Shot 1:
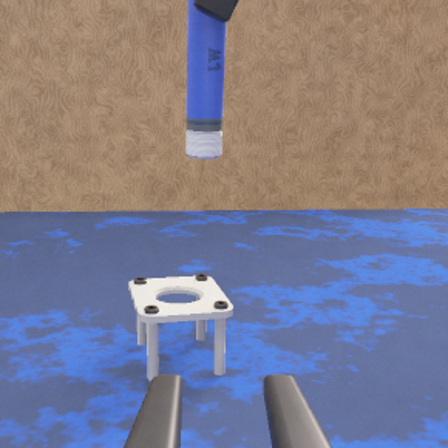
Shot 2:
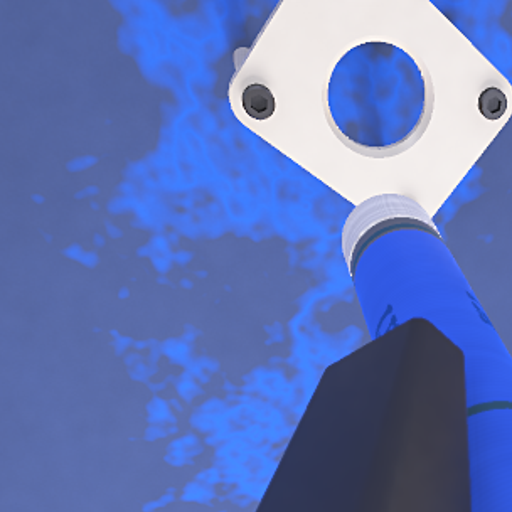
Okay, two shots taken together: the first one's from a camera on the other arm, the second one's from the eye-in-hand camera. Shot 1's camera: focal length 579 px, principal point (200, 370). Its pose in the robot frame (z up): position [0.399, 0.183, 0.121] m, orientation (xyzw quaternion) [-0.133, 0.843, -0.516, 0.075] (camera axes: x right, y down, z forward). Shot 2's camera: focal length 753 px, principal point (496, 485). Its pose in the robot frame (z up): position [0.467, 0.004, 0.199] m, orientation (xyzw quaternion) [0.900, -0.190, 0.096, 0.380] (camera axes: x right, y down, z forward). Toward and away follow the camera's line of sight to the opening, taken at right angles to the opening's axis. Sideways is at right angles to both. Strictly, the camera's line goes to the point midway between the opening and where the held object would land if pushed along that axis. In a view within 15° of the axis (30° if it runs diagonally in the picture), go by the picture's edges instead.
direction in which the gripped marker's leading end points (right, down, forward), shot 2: [-0.28, -0.63, 0.72]
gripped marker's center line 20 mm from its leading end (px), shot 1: (204, 101)
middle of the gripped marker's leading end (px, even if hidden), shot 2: (388, 238)
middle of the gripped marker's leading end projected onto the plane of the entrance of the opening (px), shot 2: (324, 115)
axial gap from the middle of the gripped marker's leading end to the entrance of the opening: 59.8 mm
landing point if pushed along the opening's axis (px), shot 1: (201, 298)
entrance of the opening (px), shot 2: (379, 99)
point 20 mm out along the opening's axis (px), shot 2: (401, 130)
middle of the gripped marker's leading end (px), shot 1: (203, 156)
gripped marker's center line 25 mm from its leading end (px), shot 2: (423, 316)
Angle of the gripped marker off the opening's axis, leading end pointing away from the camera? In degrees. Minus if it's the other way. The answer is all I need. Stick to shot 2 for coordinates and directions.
3
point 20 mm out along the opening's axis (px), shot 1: (177, 251)
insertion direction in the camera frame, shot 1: [-0.01, 0.89, 0.46]
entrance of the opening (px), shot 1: (178, 294)
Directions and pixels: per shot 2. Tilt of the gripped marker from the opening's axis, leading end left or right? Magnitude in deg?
1° right
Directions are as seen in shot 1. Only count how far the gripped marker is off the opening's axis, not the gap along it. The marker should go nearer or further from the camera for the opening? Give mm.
Further, 5.0 mm.
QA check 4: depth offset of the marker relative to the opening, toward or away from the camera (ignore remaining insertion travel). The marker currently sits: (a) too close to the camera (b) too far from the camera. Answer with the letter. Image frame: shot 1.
a
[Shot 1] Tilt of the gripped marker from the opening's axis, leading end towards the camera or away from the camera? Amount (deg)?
3° away
